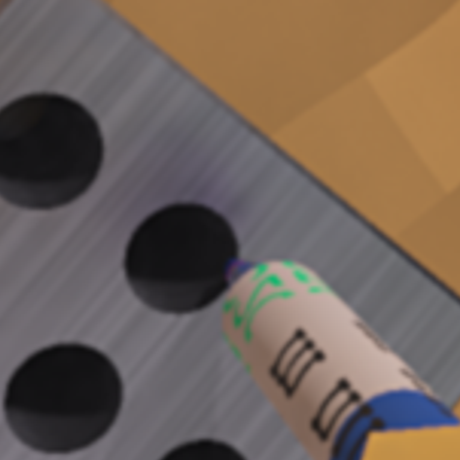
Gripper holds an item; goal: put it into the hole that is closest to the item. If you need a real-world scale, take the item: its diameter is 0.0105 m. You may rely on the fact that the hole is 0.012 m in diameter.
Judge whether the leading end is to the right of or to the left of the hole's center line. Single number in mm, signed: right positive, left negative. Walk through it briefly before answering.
Leading end at [232, 263], hole at [182, 258]
Gap along the axis ≈ 0.2 mm
Pushed straight in, it lands at [232, 263]
Its miss has a component of 49.7 px right
Scale that way ≈ 9.59 px/mm
Offset = 49.7 / 9.59 = 5.2 mm
Answer: +5.2
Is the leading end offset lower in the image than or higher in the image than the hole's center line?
Lower
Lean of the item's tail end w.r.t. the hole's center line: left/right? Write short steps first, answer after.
Leading end at [232, 263]
50 mm back along its center line: [364, 417]
If it were straight, that would be at [388, 431]
The difference has a component of 23.6 px left
At about 11.95 px/mm, that's 23.6 / 11.95 = 2.0 mm
Its tail end leans asin(2.0 / 50) = 2° that way, so its leading end points right
Answer: Left
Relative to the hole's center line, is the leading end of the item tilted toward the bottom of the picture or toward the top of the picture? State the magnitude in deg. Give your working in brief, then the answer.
Leading end at [232, 263]
50 mm back along its center line: [364, 417]
If it were straight, that would be at [388, 431]
The difference has a component of 17.4 px toward the top of the picture
At about 11.61 px/mm, that's 17.4 / 11.61 = 1.5 mm
Its tail end leans asin(1.5 / 50) = 2° that way, so its leading end points toward the bottom of the picture
Answer: 2° down
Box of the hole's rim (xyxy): [123, 202, 239, 314]
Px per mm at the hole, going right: 9.7
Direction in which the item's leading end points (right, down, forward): [-0.38, -0.18, 0.91]
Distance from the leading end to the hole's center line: 5.3 mm
